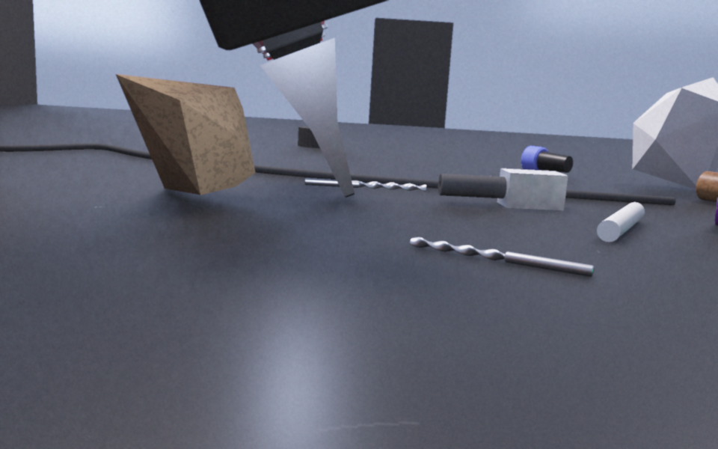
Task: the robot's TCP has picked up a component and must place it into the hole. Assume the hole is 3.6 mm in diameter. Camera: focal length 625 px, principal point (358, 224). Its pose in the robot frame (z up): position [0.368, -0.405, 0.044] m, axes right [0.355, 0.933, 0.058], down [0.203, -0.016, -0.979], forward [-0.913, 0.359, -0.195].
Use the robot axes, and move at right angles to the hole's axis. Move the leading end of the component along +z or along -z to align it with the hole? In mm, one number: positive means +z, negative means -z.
1.0
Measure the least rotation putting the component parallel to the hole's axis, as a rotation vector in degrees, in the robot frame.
[0, 0, 5]
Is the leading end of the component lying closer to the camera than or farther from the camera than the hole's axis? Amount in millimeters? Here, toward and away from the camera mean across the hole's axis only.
Can't tell exactly from this view: probably between 11.0 mm closer and 0.0 mm. I'd look again from closer, or from another side.
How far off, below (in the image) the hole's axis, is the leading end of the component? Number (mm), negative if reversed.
2.0
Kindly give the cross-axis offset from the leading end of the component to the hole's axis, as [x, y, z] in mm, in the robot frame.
[-7.2, 2.3, 1.0]
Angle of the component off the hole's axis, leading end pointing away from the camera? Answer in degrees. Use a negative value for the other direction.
-4.6
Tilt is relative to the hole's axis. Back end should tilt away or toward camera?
toward
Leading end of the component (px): (425, 188)
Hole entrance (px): (439, 184)
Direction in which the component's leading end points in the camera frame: [1.00, 0.06, -0.02]
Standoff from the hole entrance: 7.6 mm
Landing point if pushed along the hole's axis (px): (442, 189)
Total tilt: 4.6°
